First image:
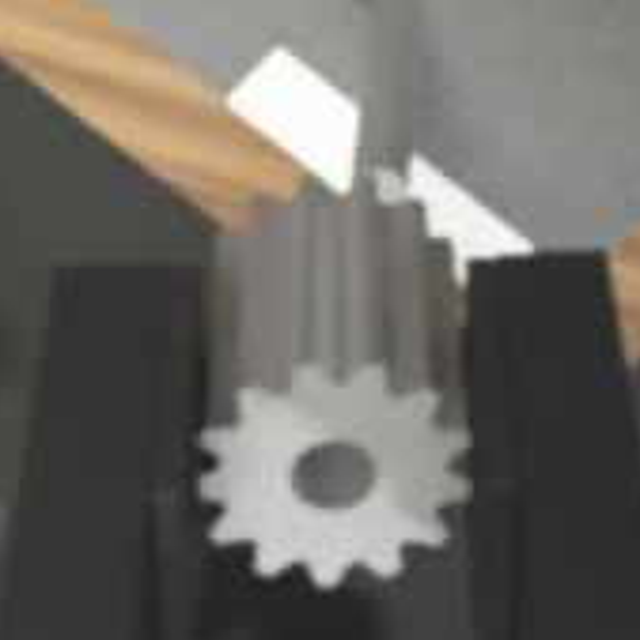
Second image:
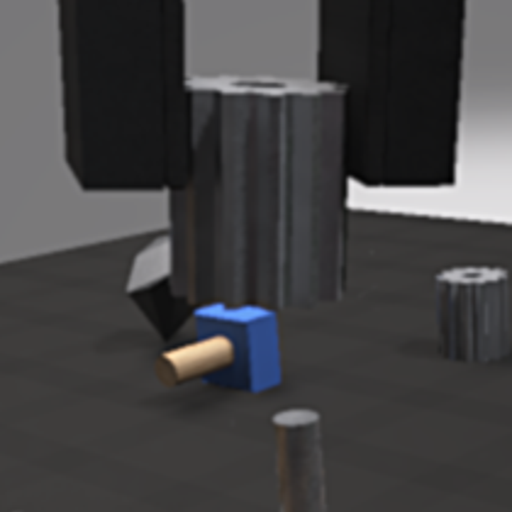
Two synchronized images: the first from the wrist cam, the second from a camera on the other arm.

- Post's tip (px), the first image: [378, 196]
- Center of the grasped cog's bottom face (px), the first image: [332, 275]
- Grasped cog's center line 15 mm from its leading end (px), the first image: [333, 402]
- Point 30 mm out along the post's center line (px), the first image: [355, 420]
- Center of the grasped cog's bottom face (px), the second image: [257, 289]
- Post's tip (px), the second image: [295, 417]
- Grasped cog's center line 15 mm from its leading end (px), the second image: [258, 157]
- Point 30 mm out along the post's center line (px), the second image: [276, 158]
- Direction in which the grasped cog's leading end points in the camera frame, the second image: [-0.04, 0.94, 0.35]
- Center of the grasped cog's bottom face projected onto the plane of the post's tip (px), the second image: [268, 415]
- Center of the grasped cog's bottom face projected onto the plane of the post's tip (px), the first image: [345, 171]

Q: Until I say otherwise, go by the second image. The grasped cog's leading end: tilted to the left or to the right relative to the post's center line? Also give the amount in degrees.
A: Left, 5 deg

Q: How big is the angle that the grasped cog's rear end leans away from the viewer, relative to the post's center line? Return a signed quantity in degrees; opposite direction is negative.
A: -2

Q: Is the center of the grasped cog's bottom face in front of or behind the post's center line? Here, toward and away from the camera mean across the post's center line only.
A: Behind

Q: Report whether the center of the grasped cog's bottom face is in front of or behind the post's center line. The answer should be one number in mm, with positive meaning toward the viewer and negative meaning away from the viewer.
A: -2

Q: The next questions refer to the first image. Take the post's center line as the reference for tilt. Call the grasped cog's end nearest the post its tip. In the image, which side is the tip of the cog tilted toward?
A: Left

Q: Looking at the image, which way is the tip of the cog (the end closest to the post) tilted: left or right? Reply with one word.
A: left

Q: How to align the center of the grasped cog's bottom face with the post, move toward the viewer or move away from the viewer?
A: Away

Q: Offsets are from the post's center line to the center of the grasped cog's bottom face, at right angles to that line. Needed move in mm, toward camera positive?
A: -2 mm
